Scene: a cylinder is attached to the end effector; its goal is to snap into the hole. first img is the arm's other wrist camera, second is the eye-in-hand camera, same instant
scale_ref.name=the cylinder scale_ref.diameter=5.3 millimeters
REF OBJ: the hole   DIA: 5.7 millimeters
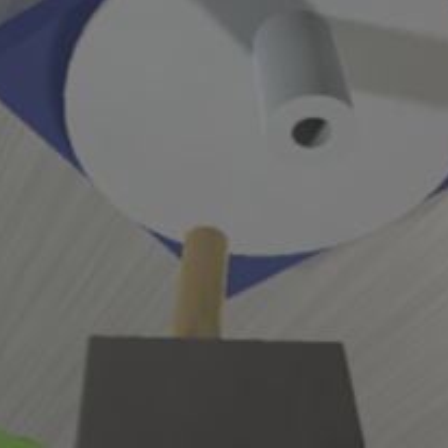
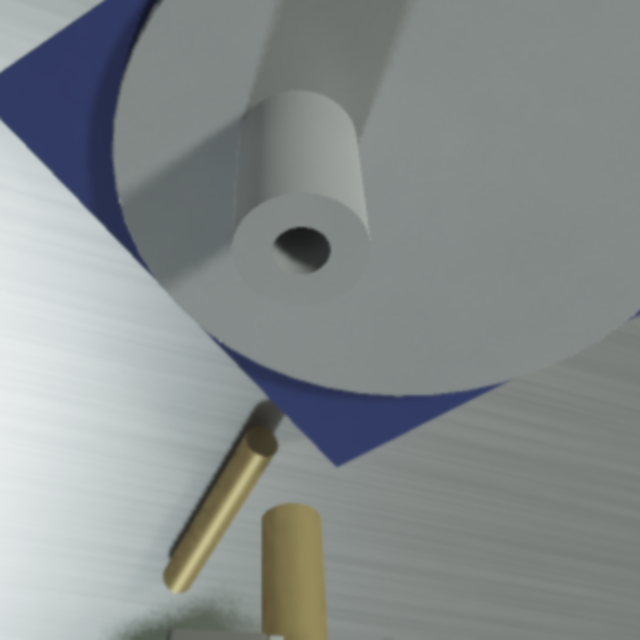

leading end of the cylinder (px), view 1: (206, 241)
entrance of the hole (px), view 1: (311, 132)
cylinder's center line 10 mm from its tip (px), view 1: (197, 319)
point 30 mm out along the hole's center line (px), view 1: (352, 333)
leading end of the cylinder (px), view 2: (291, 520)
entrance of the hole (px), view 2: (301, 250)
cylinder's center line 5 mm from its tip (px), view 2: (292, 575)
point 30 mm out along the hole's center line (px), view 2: (311, 507)
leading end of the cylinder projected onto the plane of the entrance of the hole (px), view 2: (288, 369)
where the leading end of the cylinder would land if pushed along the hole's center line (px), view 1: (203, 129)
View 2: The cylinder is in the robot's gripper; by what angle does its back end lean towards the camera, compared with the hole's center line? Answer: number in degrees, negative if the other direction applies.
-7
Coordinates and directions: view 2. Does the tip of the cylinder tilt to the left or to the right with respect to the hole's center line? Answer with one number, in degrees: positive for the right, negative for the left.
-1
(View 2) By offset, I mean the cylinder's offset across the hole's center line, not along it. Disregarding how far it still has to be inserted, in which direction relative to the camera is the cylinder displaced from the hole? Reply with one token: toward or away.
away
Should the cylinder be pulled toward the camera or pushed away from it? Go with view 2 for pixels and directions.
pulled
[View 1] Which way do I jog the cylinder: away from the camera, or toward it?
away
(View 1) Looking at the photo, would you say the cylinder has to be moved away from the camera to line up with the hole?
Yes
